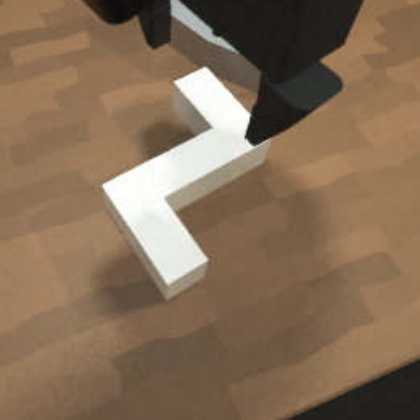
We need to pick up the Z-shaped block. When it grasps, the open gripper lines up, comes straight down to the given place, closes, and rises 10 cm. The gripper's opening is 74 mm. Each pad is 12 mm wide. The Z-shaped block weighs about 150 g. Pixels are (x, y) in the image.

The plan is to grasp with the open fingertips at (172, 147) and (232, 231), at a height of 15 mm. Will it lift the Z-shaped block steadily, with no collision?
Yes.
